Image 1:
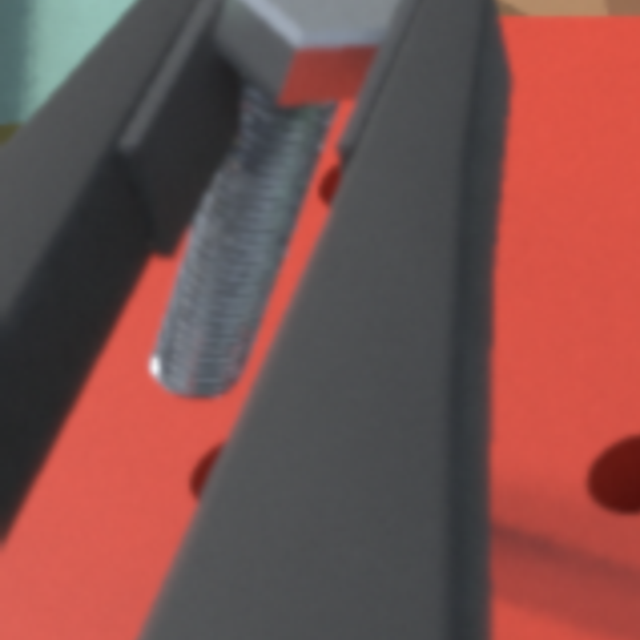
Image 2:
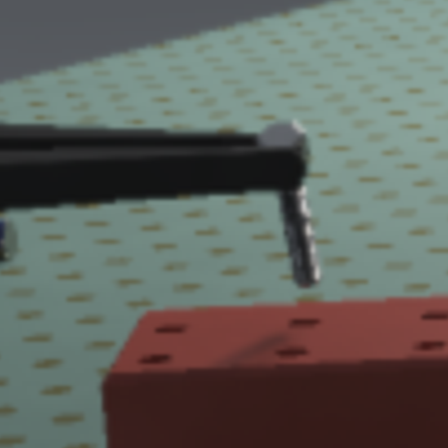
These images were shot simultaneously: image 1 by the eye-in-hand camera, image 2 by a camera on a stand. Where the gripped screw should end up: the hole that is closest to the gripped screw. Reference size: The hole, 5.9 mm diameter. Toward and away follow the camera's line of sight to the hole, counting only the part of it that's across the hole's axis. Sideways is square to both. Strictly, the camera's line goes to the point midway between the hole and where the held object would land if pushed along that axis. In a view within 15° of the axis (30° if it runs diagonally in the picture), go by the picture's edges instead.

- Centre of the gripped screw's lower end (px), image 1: (197, 365)
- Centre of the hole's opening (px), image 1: (244, 471)
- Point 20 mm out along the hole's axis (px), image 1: (153, 212)
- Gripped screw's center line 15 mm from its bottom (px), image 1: (255, 193)
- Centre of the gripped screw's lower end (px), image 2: (307, 279)
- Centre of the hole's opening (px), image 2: (304, 322)
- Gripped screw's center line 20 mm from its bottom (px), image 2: (290, 188)
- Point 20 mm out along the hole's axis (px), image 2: (294, 211)
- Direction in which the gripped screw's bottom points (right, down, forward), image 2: [0.06, 0.72, 0.69]
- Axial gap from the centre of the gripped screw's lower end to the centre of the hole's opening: 7.4 mm
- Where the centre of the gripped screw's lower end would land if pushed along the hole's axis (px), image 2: (311, 320)
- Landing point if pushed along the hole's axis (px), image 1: (229, 455)
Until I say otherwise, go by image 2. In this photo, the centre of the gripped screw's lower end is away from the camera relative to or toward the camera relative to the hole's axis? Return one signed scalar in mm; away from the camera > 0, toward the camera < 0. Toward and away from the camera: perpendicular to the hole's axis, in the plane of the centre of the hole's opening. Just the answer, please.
1.1
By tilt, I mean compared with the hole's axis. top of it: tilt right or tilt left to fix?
right
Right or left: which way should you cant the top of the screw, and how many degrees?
Right, 5 degrees
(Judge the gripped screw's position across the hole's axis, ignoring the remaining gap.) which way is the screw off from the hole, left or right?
right
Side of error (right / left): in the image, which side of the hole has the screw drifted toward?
Right
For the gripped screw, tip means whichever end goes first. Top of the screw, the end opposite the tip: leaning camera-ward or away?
Camera-ward
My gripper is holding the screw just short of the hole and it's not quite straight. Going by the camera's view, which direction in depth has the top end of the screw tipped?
Toward the camera
